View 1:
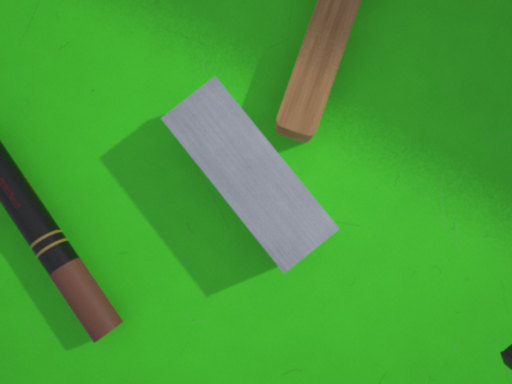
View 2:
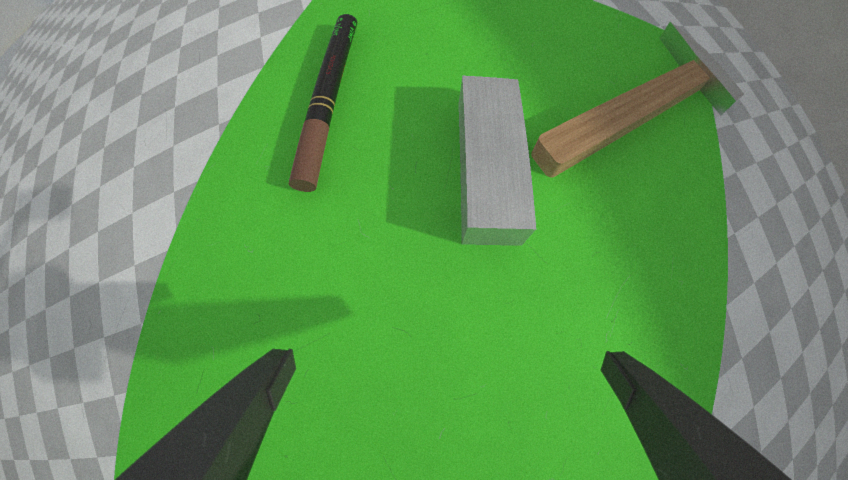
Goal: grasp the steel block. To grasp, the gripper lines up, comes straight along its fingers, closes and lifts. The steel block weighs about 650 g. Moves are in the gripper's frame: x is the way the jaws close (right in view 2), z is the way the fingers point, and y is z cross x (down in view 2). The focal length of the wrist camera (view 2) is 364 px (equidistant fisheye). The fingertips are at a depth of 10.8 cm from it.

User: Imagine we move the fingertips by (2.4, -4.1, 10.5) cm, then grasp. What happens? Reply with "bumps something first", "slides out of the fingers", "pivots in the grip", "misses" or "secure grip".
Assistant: secure grip

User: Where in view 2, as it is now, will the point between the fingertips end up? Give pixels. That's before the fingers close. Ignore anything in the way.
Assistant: (488, 183)
